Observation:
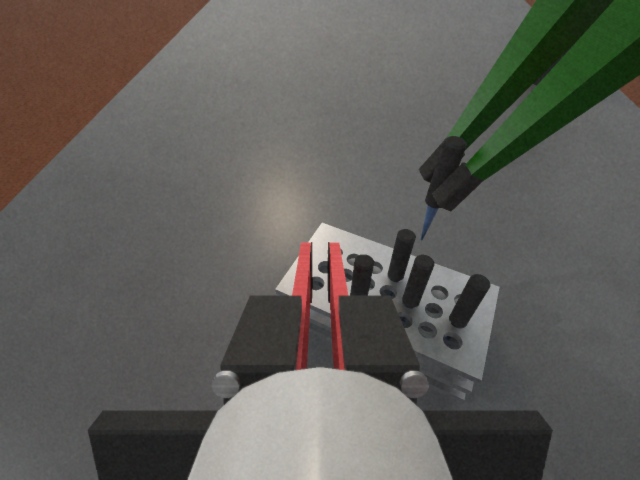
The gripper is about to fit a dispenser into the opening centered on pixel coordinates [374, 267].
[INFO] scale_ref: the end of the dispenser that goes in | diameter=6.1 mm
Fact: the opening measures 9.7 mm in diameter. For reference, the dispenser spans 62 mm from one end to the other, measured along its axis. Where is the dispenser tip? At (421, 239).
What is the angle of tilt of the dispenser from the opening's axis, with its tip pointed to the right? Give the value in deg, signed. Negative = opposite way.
-1

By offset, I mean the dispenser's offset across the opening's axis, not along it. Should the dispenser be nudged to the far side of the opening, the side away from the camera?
No

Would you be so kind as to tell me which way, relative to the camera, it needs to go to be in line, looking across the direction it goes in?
Toward the camera

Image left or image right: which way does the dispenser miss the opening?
Image right
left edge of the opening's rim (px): (366, 265)
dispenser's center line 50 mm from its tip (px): (447, 164)
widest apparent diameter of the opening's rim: 16 px
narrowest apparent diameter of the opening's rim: 13 px
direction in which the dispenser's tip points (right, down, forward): [-0.03, 0.68, 0.73]
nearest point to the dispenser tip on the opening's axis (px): (380, 240)
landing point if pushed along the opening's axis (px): (412, 267)
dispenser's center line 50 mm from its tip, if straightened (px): (445, 165)
